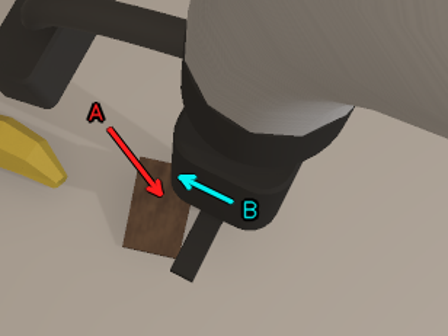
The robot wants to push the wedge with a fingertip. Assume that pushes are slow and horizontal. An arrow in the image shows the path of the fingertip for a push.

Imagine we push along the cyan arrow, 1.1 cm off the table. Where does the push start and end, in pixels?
From (231, 201) to (181, 177)

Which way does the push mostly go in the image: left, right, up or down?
left

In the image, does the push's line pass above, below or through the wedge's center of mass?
Above it

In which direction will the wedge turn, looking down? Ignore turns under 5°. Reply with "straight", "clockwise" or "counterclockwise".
counterclockwise
